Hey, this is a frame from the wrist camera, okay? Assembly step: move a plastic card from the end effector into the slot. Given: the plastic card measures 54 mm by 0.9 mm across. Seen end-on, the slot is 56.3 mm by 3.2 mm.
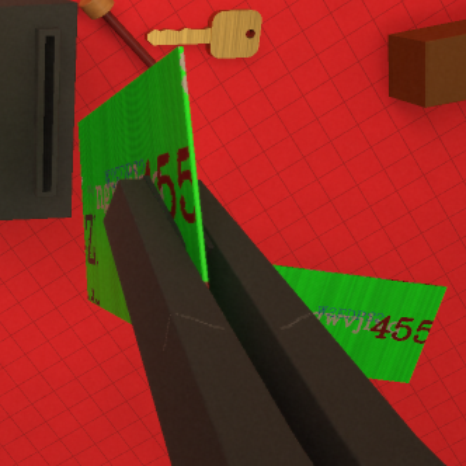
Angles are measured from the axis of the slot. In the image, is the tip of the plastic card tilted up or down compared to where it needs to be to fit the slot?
down
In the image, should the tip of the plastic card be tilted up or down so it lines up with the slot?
up
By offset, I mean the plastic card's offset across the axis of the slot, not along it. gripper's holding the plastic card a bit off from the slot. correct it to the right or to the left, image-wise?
to the left
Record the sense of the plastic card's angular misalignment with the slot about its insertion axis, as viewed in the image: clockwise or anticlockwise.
clockwise
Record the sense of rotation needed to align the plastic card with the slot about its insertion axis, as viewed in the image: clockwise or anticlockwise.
anticlockwise
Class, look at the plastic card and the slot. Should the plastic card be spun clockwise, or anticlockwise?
anticlockwise
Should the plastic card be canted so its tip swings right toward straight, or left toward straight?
Left
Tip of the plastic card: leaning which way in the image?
Right
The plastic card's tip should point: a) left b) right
a
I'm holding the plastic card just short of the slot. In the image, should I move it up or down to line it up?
up
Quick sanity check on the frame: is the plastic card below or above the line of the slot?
Below
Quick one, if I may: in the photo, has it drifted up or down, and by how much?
Down, 23 mm
